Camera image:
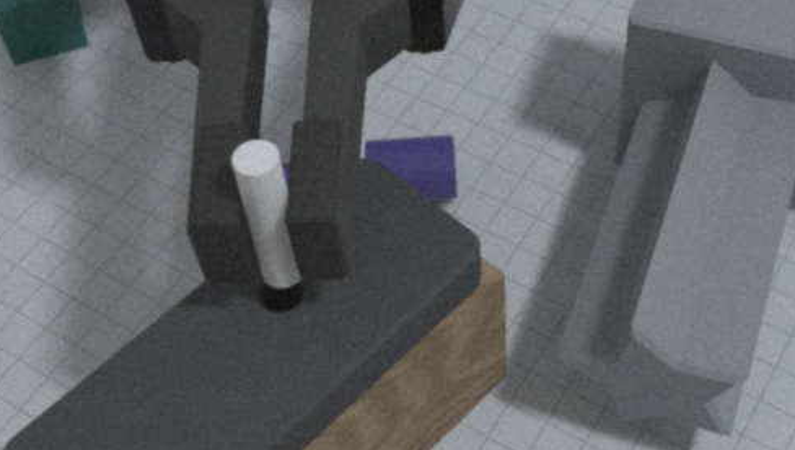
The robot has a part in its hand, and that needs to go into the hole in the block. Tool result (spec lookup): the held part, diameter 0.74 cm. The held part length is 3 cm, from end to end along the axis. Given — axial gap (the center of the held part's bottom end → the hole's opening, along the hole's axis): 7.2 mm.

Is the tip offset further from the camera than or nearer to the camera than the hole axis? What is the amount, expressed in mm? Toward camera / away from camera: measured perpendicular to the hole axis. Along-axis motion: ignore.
Nearer, 0.6 mm

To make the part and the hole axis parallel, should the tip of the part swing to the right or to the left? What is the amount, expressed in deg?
Right, 1°

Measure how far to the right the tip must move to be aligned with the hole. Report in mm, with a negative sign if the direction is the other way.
-1.4

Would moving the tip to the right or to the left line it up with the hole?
Left

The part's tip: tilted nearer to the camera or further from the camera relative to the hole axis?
Nearer
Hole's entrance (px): [281, 292]
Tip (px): [283, 270]
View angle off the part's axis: 37°
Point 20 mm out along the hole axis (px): [263, 227]
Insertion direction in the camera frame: [0.04, 0.62, 0.78]
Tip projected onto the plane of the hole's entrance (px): [289, 292]
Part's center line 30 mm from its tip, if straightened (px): [255, 164]
